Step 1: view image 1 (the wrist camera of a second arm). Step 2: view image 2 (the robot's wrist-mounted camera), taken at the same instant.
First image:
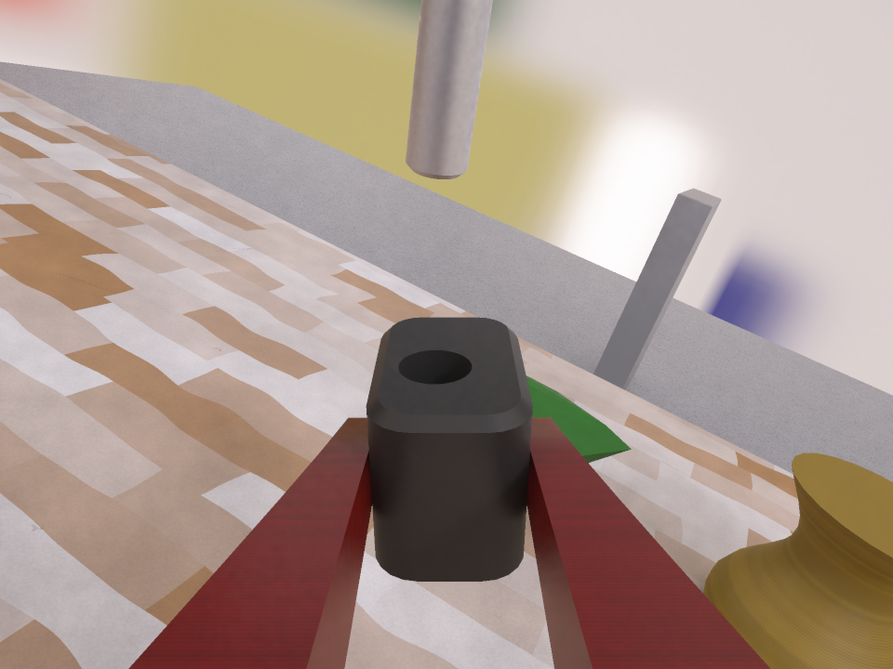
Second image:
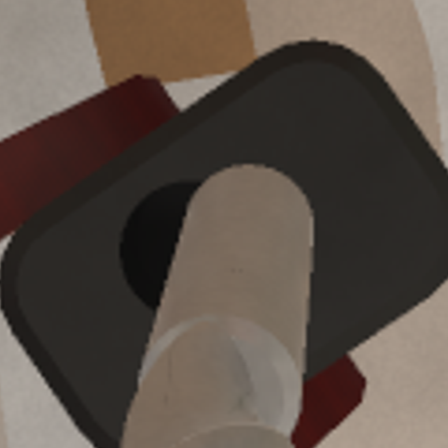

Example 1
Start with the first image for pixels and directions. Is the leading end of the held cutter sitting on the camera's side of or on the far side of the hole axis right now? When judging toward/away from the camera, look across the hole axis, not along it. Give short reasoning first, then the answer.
Leading end at [435, 170], hole at [435, 366]
Gap along the axis ≈ 30.2 mm
Pushed straight in, it lands at [437, 348]
Its miss has a component of 17.5 px away from the camera
Scale that way ≈ 2.69 px/mm
Offset = 17.5 / 2.69 = 6.5 mm
So: far side
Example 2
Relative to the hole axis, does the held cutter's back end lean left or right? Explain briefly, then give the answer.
Leading end at [435, 170]
20 mm back along its center line: [453, 28]
If it were straight, that would be at [434, 25]
The difference has a component of 18.7 px right
At about 7.25 px/mm, that's 18.7 / 7.25 = 2.6 mm
Its back end leans asin(2.6 / 20) = 7° that way, so its leading end points left
So: right
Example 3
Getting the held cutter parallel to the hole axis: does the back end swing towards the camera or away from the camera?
away
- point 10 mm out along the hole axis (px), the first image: [434, 309]
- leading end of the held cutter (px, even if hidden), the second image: [249, 224]
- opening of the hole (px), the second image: [189, 251]
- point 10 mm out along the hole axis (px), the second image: [185, 257]
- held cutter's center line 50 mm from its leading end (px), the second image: [213, 424]
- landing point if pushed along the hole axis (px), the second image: [254, 210]
